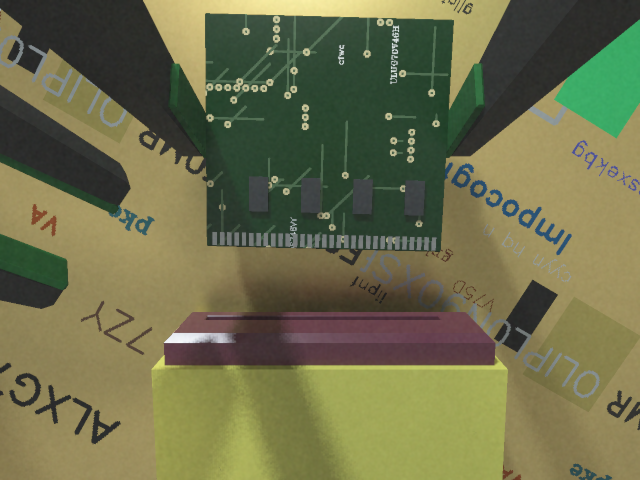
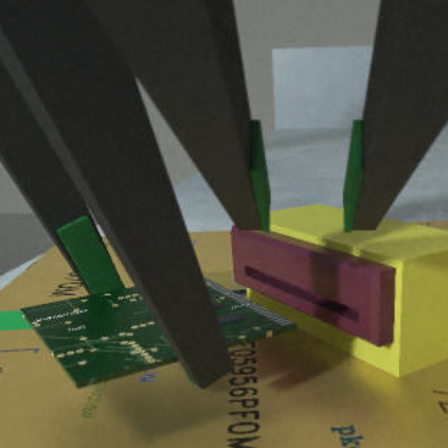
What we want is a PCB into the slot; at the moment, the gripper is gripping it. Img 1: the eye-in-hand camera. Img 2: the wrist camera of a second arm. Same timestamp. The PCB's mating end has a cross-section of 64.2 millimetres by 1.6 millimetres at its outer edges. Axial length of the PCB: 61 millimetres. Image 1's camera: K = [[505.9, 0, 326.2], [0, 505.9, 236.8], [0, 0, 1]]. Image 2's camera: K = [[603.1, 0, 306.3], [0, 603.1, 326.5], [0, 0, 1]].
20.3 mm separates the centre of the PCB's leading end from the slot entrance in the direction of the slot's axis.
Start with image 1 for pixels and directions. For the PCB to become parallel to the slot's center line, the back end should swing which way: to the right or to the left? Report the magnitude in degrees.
left, 1.5 degrees
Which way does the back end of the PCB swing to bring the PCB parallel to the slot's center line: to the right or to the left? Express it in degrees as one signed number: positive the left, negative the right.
1.5
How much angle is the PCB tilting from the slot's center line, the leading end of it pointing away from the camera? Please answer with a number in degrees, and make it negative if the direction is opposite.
0.3
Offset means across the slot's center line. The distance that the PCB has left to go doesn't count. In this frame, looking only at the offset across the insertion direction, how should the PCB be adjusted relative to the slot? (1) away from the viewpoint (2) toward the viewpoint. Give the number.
1
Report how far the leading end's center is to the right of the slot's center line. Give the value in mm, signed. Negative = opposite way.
0.3
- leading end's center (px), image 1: (323, 248)
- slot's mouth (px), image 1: (322, 317)
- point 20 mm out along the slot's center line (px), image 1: (322, 248)
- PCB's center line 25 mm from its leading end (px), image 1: (326, 156)
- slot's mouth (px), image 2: (294, 290)
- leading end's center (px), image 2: (242, 298)
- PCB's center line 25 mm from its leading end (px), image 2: (169, 314)
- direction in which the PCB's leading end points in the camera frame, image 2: [0.82, -0.22, 0.52]
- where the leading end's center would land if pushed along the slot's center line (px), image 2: (293, 285)
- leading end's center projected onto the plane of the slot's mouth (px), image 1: (323, 319)
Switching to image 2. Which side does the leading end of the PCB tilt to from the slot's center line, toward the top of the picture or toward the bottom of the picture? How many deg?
down, 0.8 degrees
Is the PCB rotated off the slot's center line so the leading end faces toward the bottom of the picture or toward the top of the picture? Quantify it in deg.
down, 0.8 degrees
